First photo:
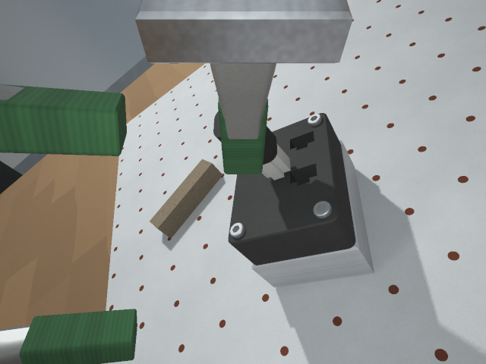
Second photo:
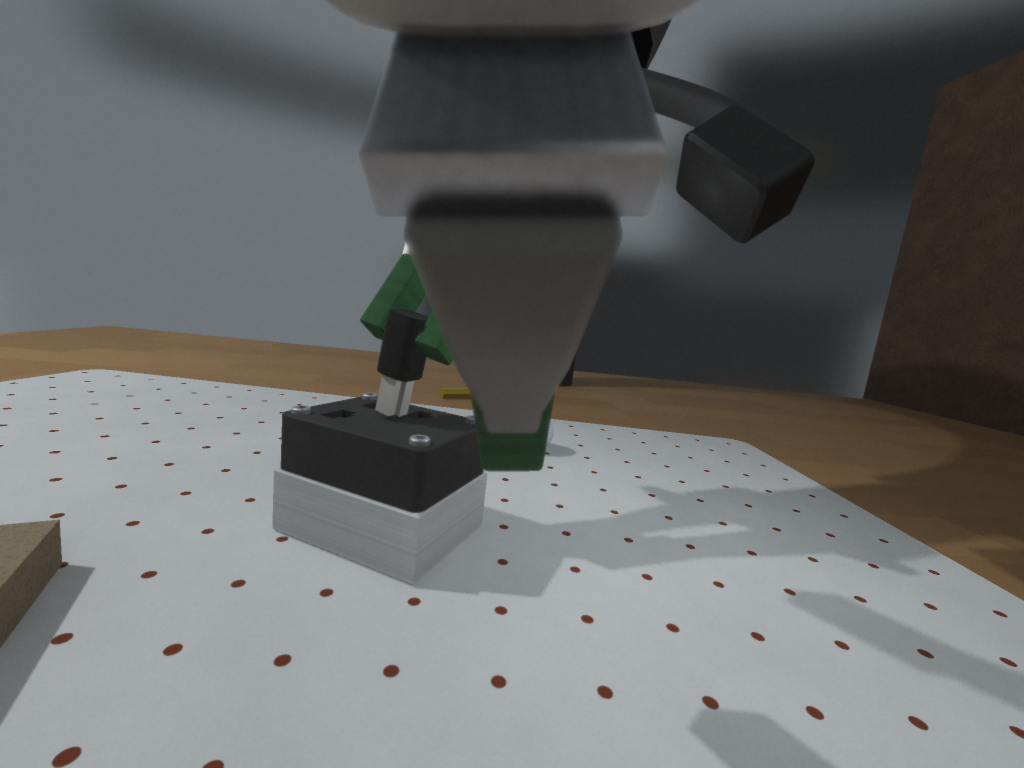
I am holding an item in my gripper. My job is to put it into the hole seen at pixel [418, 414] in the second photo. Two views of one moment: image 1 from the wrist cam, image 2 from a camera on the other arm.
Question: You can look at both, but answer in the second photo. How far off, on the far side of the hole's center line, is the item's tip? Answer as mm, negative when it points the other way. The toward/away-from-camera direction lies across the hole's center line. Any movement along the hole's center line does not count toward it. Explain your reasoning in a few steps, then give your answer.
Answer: The second photo: tip at (391, 410), hole at (418, 414)
The first photo: tip at (278, 168), hole at (303, 173)
Let g be the gap along the axis, d the offset away from the second photo's camera, and s the offset to the right in the second photo
s ≈ -10.3 mm
In the second photo it looks 0.8 mm out along the axis: 0.97 g + 0.25 d + 0.01 s = 0.8
In the first photo it looks -7.8 mm across the axis (right is positive): 0.97 d + 0.23 s = -7.8
Solving: g = 2.4 mm, d = -5.6 mm
Answer: -5.6

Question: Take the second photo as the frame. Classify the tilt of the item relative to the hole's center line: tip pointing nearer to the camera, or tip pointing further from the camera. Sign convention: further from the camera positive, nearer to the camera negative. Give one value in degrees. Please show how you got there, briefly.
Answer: If it were straight, the item would be seen about 76° from end-on
It's seen about 69° from end-on
Its upper end leans 76 - 69 = 7° nearer to the camera, so its tip points further from the camera
Answer: 7

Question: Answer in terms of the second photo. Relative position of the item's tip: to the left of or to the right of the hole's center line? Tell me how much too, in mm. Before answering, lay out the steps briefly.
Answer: Tip at (391, 410), hole at (418, 414)
Gap along the axis ≈ 2.4 mm
Pushed straight in, it lands at (391, 416)
Its miss has a component of 26.6 px to the left
Scale that way ≈ 2.58 px/mm
Offset = 26.6 / 2.58 = 10.3 mm
Answer: 10.3 mm left

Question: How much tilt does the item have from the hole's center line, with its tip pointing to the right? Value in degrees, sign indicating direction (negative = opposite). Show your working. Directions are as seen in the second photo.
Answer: Tip at (391, 410)
30 mm back along its center line: (407, 336)
If it were straight, that would be at (397, 333)
The difference has a component of 10.8 px to the right
At about 2.75 px/mm, that's 10.8 / 2.75 = 3.9 mm
Its upper end leans asin(3.9 / 30) = 7° that way, so its tip points to the left
Answer: -7
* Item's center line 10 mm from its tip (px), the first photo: (267, 157)
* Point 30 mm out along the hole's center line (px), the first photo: (270, 124)
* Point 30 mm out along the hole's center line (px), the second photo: (424, 341)
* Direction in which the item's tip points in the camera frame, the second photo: [-0.26, 0.93, 0.25]
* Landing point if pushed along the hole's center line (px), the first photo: (281, 171)
